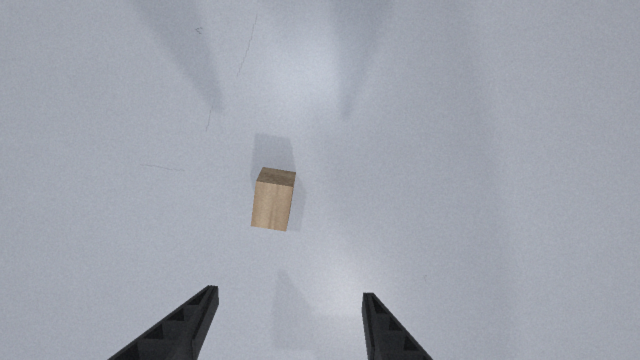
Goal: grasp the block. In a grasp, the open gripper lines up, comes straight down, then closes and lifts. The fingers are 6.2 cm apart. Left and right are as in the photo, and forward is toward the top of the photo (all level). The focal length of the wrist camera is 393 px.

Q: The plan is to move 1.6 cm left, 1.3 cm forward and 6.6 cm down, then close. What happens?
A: It's held firmly, and lifts cleanly.
